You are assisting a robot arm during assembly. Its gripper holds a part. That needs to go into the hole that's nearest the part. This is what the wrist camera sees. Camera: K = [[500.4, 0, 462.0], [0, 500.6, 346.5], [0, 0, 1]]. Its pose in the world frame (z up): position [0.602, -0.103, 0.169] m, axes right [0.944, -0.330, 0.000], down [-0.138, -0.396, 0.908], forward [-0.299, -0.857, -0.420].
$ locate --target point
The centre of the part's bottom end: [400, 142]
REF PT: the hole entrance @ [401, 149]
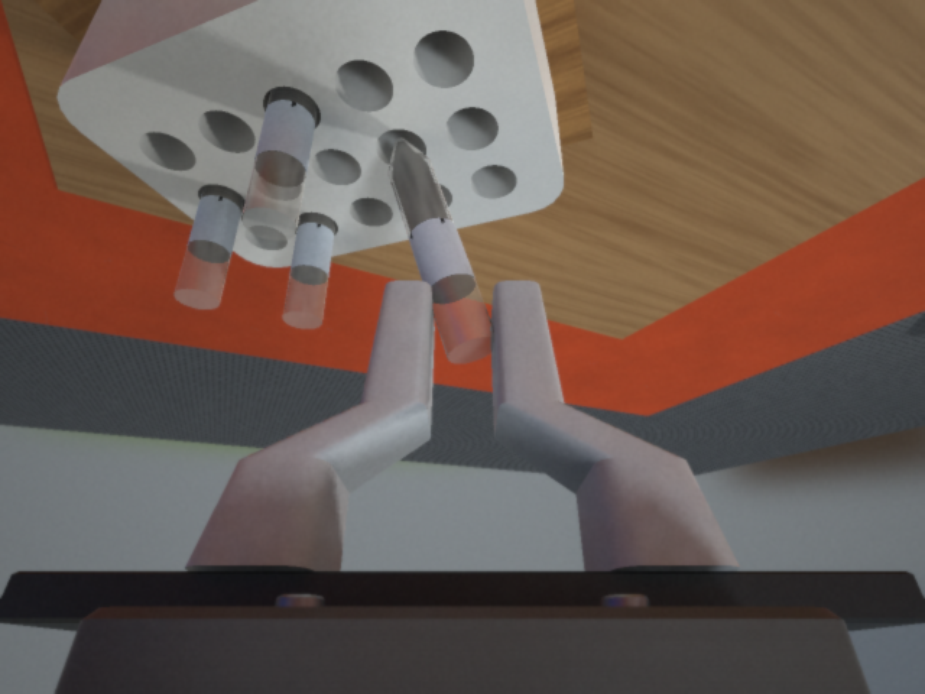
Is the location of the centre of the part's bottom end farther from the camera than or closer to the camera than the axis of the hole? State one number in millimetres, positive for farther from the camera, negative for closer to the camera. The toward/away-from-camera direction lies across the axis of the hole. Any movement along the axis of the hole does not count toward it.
-2.7

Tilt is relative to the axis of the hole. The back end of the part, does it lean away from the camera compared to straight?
No

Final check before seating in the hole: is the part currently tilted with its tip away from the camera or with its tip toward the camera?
It is tilted with its tip 3.7° away from the camera.

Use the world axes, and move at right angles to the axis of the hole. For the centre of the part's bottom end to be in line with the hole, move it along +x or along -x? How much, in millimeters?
-x, 1.0 mm

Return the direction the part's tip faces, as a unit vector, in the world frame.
[-0.28, 0.09, -0.96]

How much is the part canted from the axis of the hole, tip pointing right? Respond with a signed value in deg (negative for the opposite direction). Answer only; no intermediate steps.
-16.8

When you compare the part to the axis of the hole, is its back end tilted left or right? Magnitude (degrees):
Right, 16.8°

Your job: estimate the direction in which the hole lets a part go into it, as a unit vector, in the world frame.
[0.00, 0.00, -1.00]
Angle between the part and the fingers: 18.7°
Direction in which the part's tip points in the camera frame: [-0.30, -0.86, 0.41]

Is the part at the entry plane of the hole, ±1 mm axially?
Yes
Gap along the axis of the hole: 0.5 mm
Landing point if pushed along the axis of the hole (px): [400, 140]
